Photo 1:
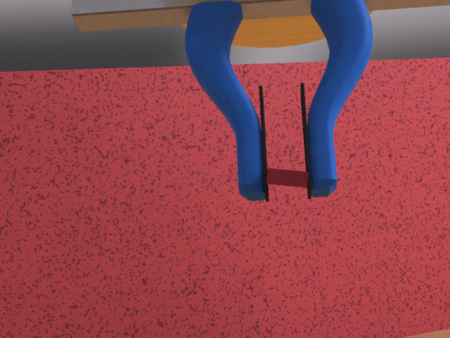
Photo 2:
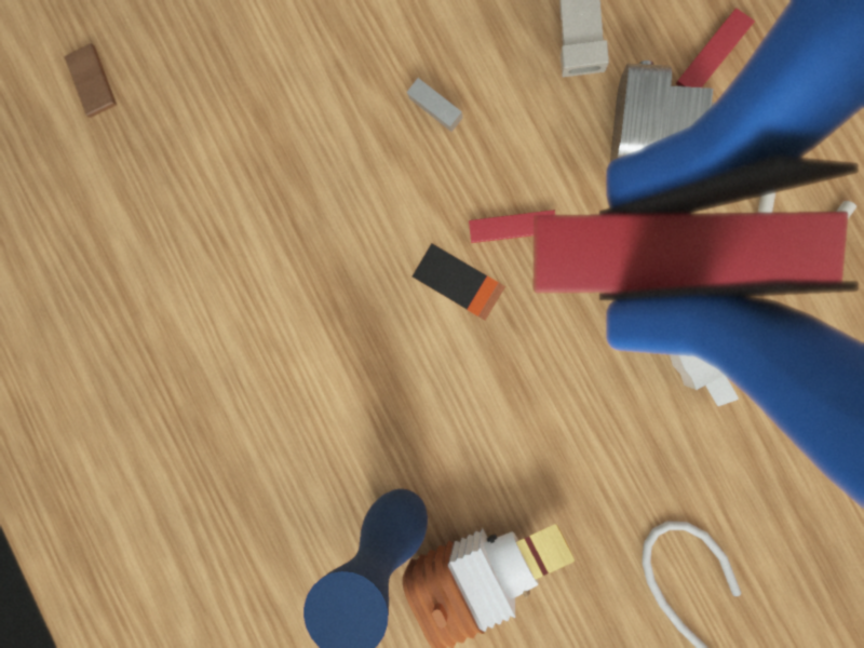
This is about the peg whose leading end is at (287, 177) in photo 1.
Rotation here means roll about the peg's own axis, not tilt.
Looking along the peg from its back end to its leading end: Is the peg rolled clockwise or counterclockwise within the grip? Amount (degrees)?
9° counterclockwise
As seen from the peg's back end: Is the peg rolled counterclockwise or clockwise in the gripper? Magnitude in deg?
9° counterclockwise
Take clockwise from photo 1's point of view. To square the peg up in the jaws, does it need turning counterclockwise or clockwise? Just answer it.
Counterclockwise
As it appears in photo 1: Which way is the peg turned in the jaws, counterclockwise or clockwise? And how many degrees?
9° clockwise
